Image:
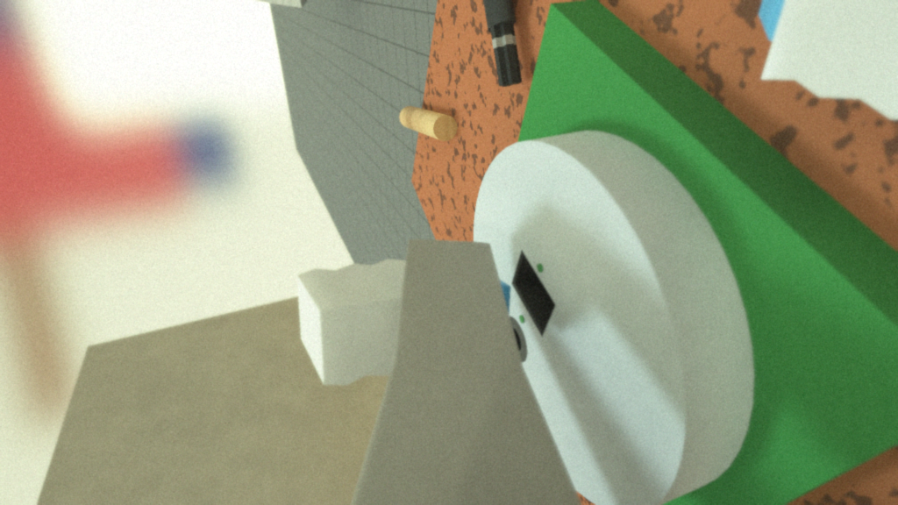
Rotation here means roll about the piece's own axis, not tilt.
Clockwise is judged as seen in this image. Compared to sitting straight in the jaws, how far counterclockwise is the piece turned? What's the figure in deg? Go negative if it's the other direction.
30
